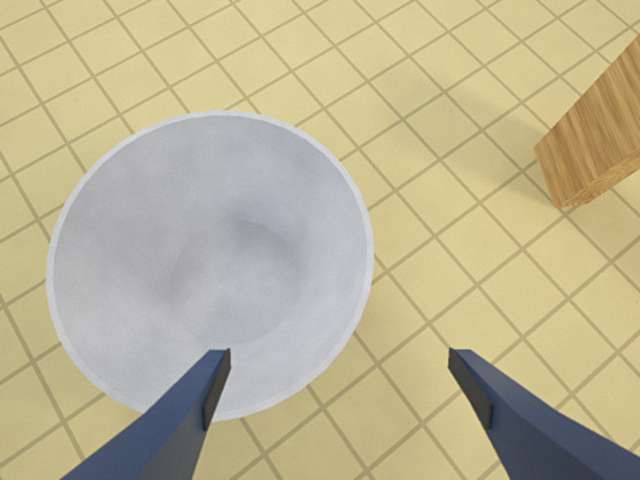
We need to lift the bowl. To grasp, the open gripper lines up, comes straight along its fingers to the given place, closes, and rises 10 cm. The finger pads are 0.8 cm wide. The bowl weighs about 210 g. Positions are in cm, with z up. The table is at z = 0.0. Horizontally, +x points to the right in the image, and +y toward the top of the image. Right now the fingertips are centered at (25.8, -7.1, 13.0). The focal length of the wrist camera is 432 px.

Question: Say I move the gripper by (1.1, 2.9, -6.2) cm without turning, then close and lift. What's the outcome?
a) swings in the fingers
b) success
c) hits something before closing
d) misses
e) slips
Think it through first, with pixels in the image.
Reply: Open fingertips: (278, 306) and (427, 306)
Their height above the table: 6.8 cm
Way in: clear.
The fingers overlap it by 0.9 cm from their tips.
Width at the pads: 0.8 cm
Once gripped, the pads press on it about 25° from head-on.
Weight: about 210 g
Center of mass: (227, 268)
That's more twist than the pads can resist.
Answer: a

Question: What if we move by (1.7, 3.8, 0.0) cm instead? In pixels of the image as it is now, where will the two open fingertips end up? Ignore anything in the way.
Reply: (284, 254) and (483, 254)

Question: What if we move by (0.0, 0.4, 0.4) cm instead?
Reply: (230, 346) and (450, 346)

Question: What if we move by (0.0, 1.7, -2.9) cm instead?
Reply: (245, 322) and (423, 322)

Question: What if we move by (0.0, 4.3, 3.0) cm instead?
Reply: (223, 211) and (463, 212)

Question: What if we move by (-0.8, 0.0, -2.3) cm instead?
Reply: (220, 361) and (410, 361)

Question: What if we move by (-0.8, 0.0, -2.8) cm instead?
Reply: (223, 362) and (408, 362)

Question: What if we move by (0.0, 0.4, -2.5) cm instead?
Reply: (242, 352) and (428, 352)
